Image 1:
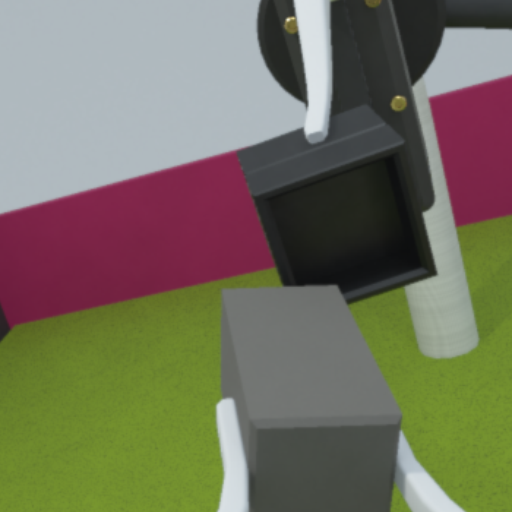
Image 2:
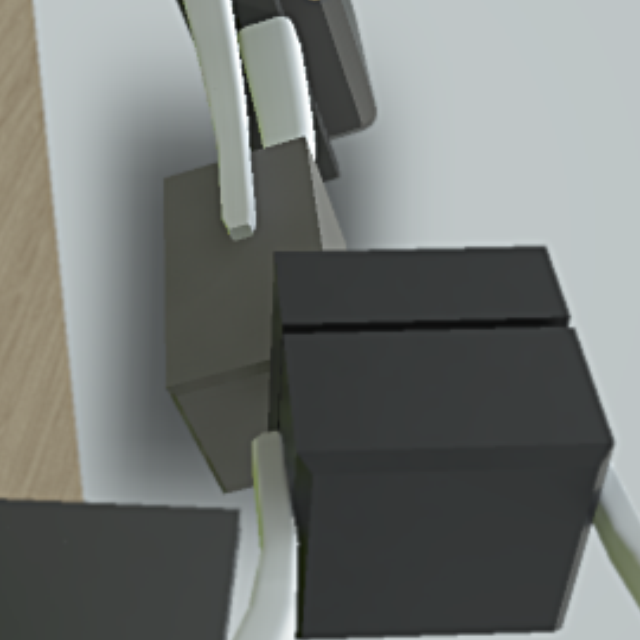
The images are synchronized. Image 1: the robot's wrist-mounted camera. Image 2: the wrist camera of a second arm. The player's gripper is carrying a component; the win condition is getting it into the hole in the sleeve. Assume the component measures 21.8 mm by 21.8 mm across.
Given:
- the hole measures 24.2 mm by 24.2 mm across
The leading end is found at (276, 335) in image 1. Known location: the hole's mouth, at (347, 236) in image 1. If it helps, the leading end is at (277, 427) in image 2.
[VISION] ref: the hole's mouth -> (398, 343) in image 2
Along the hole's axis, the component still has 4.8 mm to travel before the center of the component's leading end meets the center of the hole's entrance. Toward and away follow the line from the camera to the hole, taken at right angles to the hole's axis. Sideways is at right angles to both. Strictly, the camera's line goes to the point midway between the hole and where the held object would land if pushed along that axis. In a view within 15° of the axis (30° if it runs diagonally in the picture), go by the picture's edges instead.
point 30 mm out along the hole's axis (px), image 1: (392, 308)
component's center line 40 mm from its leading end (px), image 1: (317, 464)
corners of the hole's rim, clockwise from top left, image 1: (268, 202), (395, 157), (423, 269), (304, 309)
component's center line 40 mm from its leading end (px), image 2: (258, 225)
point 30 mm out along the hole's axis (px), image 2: (365, 182)
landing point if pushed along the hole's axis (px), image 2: (280, 456)
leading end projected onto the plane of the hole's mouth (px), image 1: (272, 323)
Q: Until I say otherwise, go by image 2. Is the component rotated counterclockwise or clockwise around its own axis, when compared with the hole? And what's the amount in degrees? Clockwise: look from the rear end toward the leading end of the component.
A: clockwise, 19.0°
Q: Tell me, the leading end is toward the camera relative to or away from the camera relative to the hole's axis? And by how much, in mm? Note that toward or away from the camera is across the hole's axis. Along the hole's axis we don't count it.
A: away, 16.7 mm
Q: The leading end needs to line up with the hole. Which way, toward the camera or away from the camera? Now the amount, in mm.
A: toward, 16.7 mm
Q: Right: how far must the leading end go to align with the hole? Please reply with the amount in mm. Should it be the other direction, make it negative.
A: +15.7
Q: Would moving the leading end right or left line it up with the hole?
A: right
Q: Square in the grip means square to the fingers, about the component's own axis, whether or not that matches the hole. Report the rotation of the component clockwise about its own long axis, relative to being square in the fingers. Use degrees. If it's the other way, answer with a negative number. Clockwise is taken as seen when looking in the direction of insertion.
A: 0.0
